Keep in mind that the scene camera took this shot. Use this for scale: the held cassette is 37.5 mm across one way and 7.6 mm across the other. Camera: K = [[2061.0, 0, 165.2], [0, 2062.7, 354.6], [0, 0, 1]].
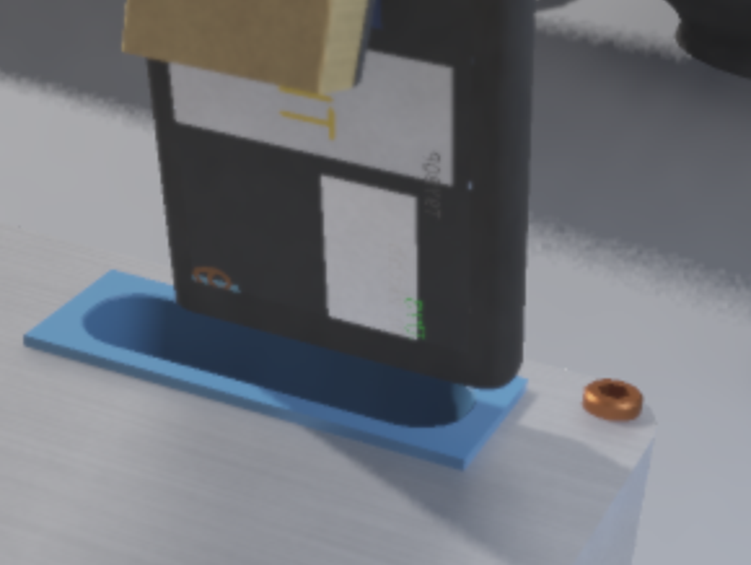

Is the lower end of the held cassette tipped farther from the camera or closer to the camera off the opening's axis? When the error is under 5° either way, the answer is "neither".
Farther
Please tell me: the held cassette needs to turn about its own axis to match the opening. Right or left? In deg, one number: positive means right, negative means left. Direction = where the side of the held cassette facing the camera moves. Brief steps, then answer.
Across its lower end, its midline runs from (181, 284) to (518, 374)
Matched to the opening, that would run from (181, 284) to (518, 374)
So it's rolled about 0°
Final answer: 0
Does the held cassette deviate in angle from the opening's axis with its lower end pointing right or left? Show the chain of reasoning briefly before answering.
Lower end at (344, 327)
20 mm back along its center line: (337, 175)
If it were straight, that would be at (361, 146)
The difference has a component of 22.6 px left
At about 10.32 px/mm, that's 22.6 / 10.32 = 2.2 mm
Its top leans asin(2.2 / 20) = 6° that way, so its lower end points right
Final answer: Right
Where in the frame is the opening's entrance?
(274, 356)
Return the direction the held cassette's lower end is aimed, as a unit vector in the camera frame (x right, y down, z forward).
[0.09, 0.72, 0.69]
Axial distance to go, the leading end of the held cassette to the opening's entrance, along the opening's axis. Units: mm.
5.1 mm
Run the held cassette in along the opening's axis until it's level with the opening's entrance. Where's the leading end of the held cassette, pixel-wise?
(339, 371)
